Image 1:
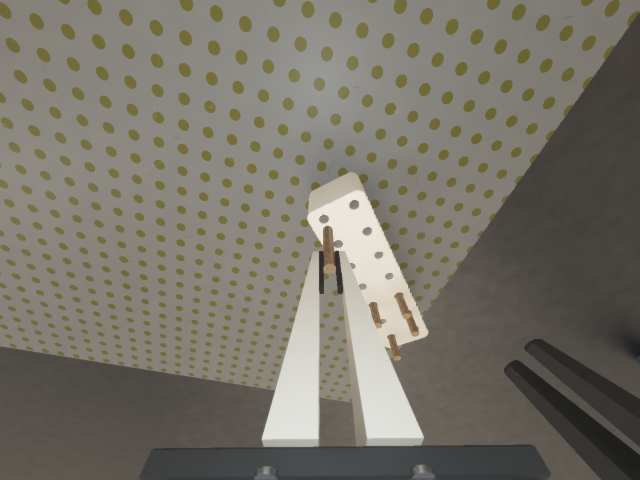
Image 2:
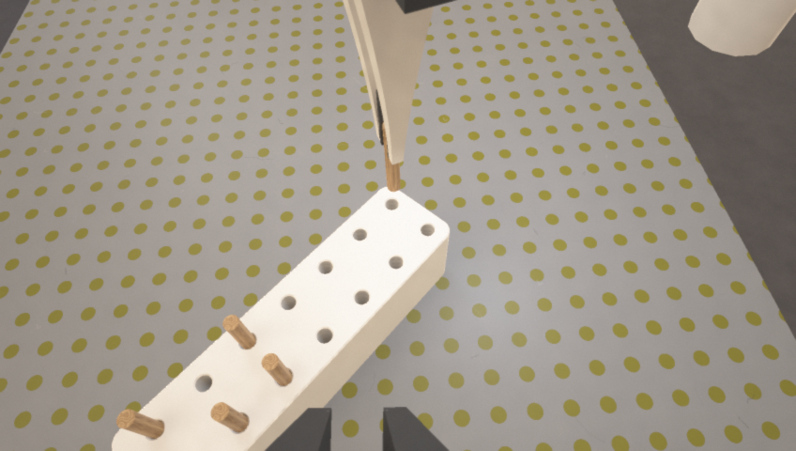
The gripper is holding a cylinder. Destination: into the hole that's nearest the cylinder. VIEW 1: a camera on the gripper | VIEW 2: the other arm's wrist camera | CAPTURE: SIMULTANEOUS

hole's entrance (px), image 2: (391, 203)
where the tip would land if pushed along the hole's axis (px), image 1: (327, 218)
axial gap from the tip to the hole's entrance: 17.5 mm
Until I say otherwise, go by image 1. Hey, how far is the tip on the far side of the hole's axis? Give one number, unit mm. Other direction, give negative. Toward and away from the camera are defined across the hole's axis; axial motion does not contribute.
-0.7
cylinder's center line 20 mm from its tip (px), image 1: (328, 246)
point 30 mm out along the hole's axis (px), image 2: (389, 167)
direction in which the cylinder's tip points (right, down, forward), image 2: [0.03, 0.53, 0.85]
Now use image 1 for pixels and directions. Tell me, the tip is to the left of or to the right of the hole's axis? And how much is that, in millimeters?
2.4 mm right
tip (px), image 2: (393, 186)
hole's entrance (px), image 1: (323, 219)
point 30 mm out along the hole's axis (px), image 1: (324, 240)
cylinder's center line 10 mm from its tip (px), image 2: (393, 173)
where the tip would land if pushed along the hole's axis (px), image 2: (394, 206)
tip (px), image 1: (327, 230)
